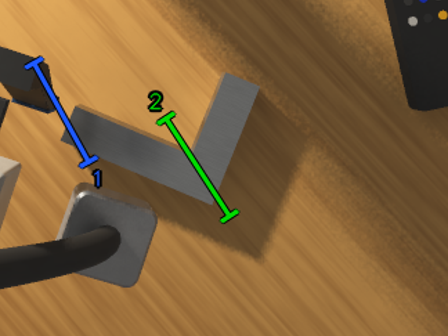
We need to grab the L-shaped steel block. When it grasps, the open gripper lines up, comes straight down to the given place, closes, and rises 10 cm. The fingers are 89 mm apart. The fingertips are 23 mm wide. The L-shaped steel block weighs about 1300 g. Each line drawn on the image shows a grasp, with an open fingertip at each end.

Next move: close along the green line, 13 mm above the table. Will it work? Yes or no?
Yes
